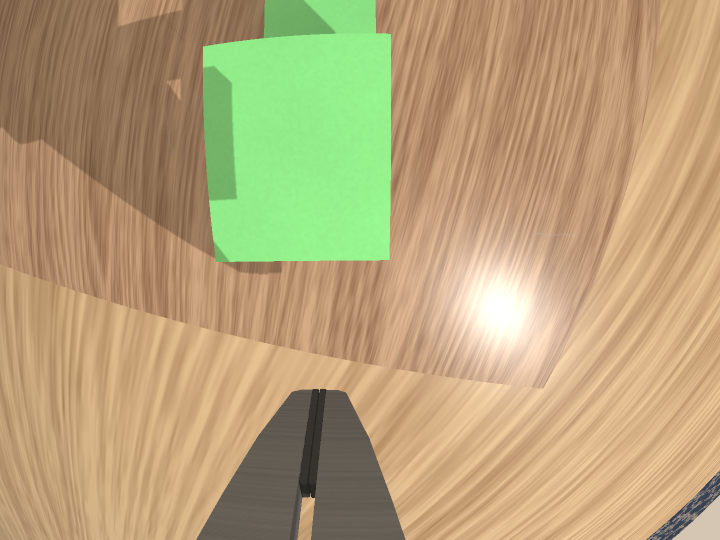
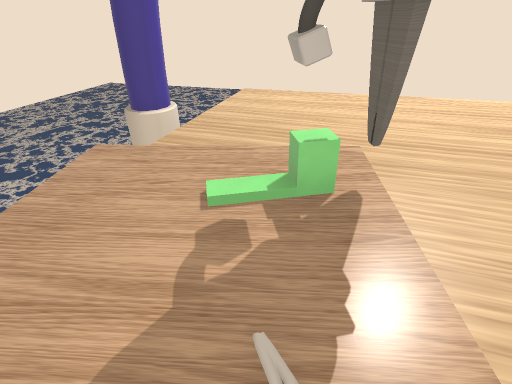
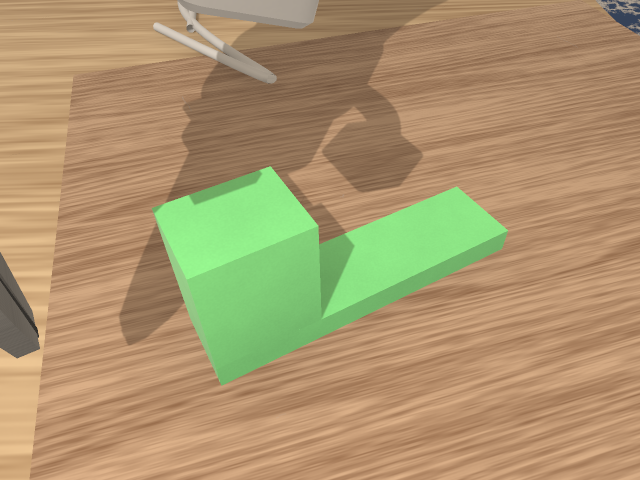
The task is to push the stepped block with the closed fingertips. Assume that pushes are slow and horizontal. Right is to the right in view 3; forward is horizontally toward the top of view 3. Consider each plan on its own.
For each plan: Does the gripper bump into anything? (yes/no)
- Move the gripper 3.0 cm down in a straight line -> no
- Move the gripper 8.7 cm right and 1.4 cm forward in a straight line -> yes
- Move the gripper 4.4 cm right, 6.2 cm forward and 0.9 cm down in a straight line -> yes
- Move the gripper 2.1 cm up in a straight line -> no
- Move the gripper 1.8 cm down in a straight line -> no
